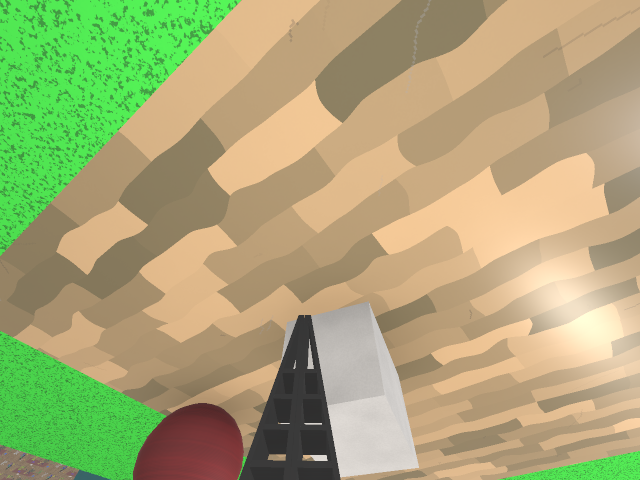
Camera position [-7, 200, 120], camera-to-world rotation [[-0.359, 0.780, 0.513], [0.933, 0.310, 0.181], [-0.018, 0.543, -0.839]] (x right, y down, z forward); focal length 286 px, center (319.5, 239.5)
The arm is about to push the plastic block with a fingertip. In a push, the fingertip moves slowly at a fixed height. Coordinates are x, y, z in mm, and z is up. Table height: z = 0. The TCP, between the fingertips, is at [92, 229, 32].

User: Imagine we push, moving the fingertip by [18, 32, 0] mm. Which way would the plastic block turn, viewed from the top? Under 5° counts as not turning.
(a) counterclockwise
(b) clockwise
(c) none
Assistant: b

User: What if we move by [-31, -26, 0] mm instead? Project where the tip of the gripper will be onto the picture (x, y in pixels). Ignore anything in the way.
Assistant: [268, 255]

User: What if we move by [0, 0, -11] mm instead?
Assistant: [306, 306]

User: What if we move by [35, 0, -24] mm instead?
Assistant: [288, 328]
